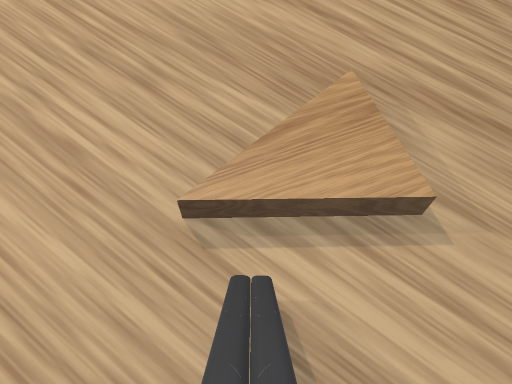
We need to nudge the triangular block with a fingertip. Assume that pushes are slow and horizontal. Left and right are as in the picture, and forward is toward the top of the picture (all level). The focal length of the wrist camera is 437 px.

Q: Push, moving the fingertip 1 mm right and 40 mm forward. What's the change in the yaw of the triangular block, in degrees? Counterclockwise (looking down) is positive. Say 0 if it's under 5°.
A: -18

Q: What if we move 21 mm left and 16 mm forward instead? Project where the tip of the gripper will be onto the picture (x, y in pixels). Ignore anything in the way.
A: [189, 240]

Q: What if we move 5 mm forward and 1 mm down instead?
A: [250, 273]

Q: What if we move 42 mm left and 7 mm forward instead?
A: [120, 265]

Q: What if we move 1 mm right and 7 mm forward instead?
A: [255, 266]

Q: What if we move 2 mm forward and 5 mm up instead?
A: [250, 276]
